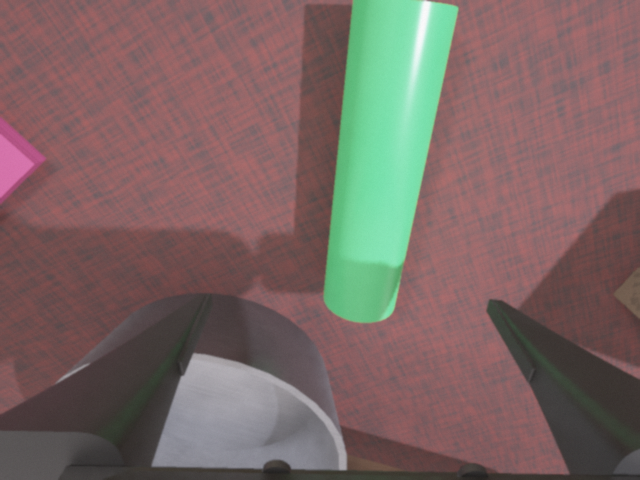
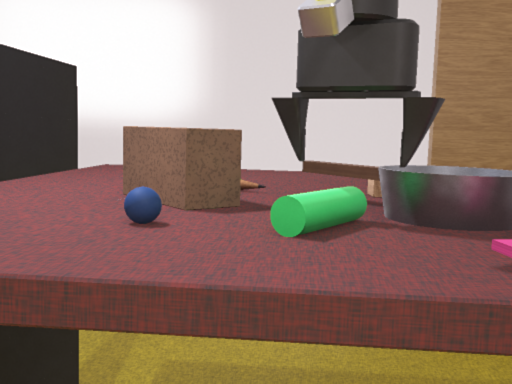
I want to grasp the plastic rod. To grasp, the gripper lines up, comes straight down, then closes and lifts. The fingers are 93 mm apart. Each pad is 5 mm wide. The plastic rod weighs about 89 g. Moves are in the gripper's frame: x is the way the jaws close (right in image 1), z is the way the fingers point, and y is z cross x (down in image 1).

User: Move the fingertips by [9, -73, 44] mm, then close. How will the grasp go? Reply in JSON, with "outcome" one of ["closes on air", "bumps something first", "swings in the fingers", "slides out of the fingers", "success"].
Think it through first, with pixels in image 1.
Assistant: Open fingertips: [246, 52] and [513, 57]
Their height above the table: 11 mm
Way in: clear.
The fingers overlap it by 22 mm from their tips.
Width at the pads: 32 mm
Once gripped, the pads press on it head-on.
Weight: about 89 g
Center of mass: [377, 179], 44 mm horizontally from the middle of where it's gripped
The pads can hold that.
Answer: {"outcome": "success"}
